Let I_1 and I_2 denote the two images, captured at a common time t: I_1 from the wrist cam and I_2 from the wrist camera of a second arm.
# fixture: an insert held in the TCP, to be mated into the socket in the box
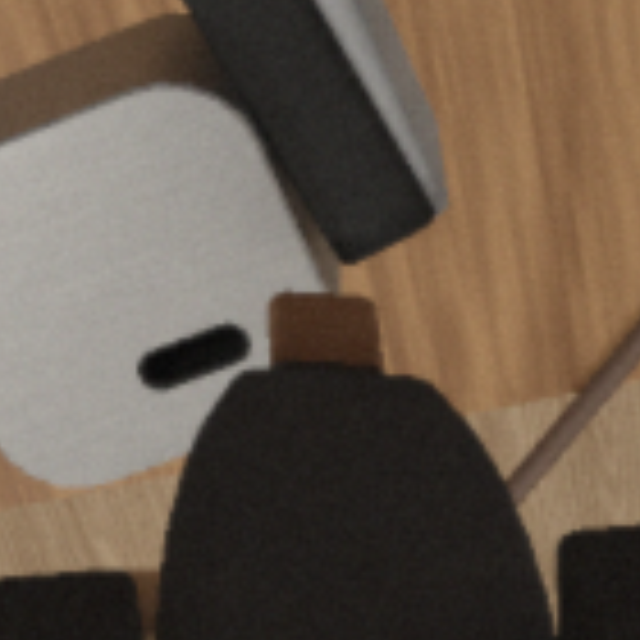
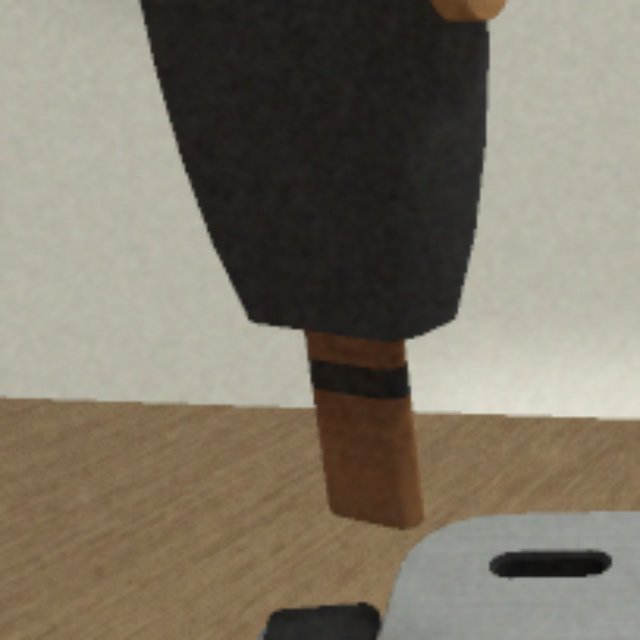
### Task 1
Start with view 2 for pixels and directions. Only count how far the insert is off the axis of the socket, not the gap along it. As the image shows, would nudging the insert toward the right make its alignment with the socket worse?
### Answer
No
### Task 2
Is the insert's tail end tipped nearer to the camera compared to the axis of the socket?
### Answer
no
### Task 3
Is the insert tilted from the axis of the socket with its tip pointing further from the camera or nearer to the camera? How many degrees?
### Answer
nearer, 6°
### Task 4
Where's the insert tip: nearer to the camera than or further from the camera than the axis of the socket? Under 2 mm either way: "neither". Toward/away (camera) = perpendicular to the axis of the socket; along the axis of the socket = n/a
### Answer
neither
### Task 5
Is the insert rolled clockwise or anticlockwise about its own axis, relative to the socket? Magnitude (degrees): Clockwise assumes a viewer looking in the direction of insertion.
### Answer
clockwise, 28°
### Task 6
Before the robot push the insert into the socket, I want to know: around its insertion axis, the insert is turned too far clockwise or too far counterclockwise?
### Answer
Too far clockwise
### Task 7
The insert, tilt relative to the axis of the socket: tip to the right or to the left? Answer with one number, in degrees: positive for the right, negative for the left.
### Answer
-1
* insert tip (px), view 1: x=322, y=307
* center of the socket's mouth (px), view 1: x=193, y=357
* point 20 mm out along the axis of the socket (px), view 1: x=176, y=492
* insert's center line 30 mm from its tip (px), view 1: x=345, y=570
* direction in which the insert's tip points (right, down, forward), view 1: [-0.07, -0.50, 0.86]
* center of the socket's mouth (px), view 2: x=550, y=563
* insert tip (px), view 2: x=376, y=516
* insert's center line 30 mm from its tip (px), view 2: x=318, y=60
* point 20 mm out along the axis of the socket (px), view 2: x=525, y=298
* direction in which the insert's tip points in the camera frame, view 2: [0.06, 0.92, 0.38]
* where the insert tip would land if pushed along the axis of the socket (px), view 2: x=387, y=586
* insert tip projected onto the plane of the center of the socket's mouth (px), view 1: x=322, y=274
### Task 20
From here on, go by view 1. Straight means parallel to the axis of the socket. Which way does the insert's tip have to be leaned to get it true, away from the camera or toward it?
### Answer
Away
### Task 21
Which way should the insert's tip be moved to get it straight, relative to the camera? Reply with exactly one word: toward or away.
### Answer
away
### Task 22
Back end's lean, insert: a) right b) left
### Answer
a
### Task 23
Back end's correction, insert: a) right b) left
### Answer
b
